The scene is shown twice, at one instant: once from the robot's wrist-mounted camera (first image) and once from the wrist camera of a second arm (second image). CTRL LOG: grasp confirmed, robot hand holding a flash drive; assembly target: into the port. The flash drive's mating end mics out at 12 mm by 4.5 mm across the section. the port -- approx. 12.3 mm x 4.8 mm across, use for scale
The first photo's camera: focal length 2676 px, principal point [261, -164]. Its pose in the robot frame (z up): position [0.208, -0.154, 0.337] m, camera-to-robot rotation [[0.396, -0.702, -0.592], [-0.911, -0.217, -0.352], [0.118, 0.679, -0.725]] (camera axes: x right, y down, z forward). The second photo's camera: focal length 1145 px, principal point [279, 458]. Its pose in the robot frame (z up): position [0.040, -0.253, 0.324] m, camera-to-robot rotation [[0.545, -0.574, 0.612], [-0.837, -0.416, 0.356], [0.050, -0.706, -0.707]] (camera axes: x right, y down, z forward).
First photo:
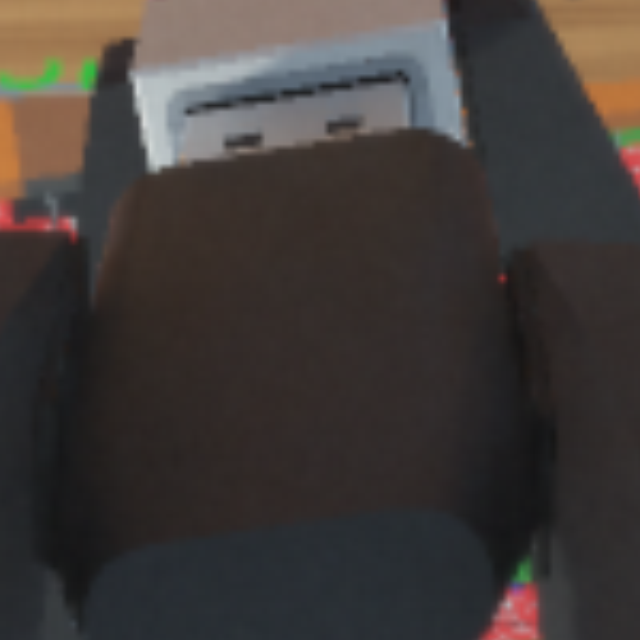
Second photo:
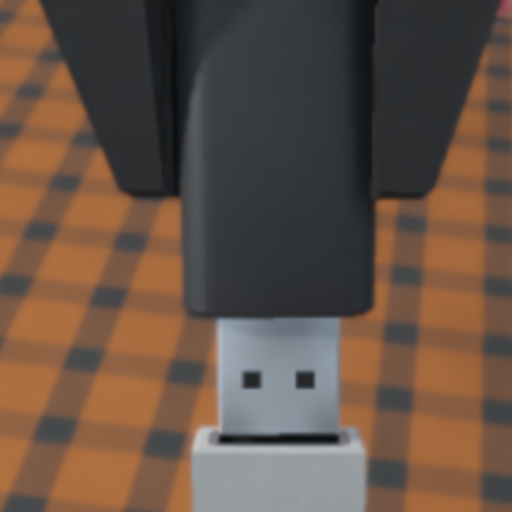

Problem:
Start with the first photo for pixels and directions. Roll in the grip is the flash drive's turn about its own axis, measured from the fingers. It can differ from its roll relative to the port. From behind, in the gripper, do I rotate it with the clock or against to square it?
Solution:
with
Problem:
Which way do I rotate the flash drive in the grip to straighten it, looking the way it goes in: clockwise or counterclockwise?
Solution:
clockwise
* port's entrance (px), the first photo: [302, 129]
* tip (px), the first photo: [302, 134]
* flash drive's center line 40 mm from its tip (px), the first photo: [292, 496]
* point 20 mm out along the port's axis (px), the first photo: [299, 281]
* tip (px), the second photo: [279, 430]
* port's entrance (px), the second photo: [278, 437]
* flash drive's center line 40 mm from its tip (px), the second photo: [277, 10]
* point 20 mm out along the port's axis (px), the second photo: [278, 238]
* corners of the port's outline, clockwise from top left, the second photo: [219, 432], [337, 432], [340, 443], [217, 443]
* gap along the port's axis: 0.8 mm
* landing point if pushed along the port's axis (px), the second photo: [279, 437]
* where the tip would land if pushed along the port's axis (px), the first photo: [302, 129]
